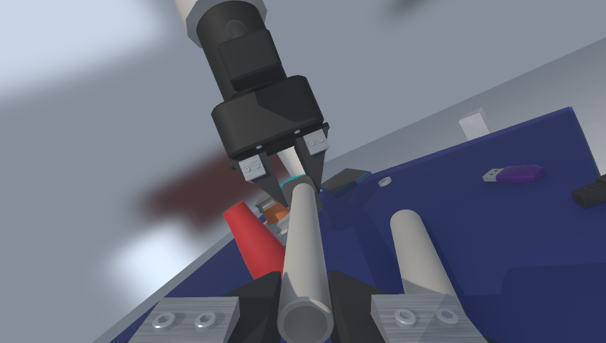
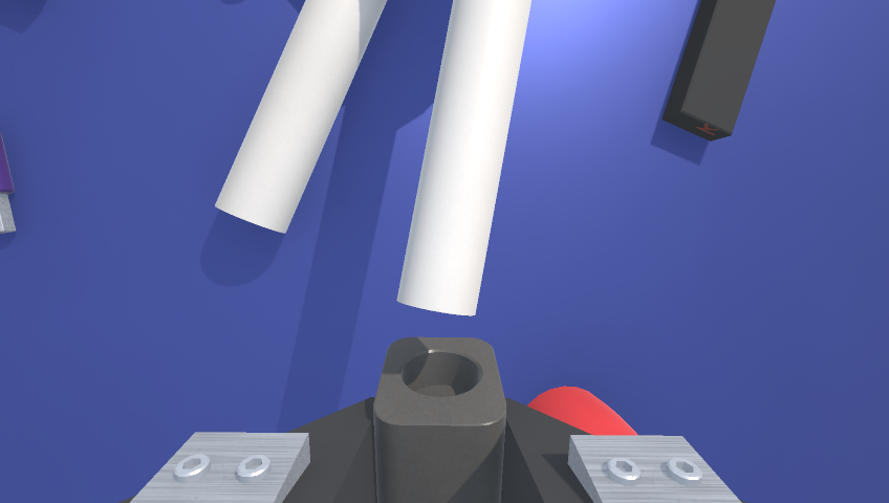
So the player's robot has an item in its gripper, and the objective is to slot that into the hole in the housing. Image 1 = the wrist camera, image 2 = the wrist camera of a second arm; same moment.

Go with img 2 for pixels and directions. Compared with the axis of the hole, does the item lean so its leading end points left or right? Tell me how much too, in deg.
left, 9.9°
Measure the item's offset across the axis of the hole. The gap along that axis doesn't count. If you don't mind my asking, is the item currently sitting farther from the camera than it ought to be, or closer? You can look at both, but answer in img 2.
closer
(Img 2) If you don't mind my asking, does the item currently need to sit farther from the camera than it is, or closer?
farther
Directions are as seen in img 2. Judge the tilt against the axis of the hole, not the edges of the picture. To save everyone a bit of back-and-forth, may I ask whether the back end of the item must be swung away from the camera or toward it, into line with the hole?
Toward
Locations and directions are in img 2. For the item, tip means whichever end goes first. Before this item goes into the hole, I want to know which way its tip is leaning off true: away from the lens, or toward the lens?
Toward the lens
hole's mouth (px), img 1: (302, 198)
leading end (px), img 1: (303, 193)
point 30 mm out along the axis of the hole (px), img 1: (304, 196)
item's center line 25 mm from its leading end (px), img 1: (303, 204)
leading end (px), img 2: (436, 307)
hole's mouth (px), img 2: (440, 370)
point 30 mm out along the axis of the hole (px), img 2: (442, 244)
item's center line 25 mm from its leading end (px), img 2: (457, 191)
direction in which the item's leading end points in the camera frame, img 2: [-0.18, 0.98, -0.04]
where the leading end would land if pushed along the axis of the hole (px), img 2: (435, 376)
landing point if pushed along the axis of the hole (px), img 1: (302, 195)
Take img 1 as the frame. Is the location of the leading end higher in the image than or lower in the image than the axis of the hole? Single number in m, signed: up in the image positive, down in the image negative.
+0.0026
